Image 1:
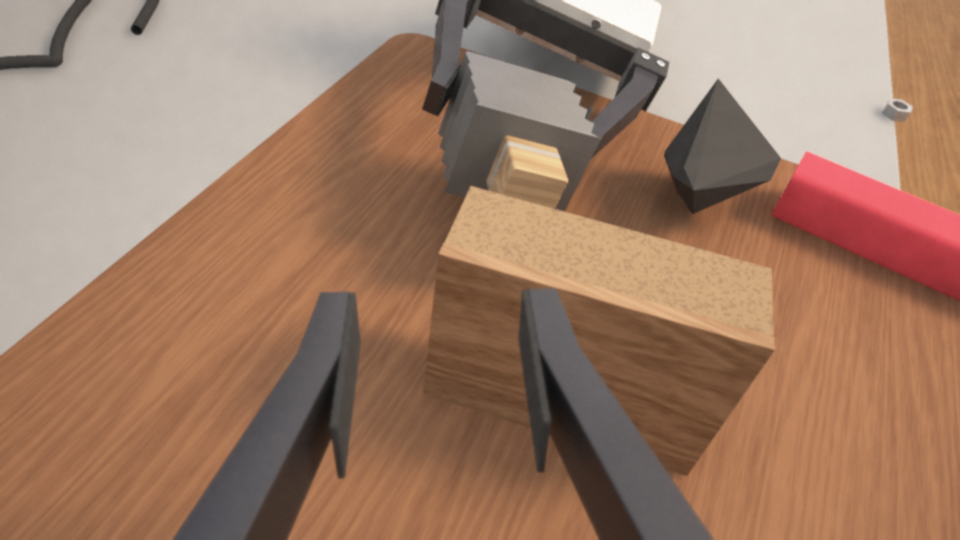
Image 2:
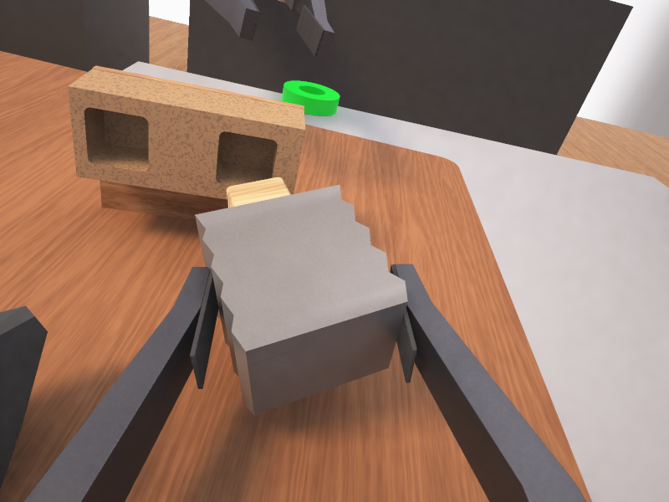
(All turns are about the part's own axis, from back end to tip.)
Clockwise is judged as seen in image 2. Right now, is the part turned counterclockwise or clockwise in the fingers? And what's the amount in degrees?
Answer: 2° clockwise

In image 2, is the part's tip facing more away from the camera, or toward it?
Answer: away
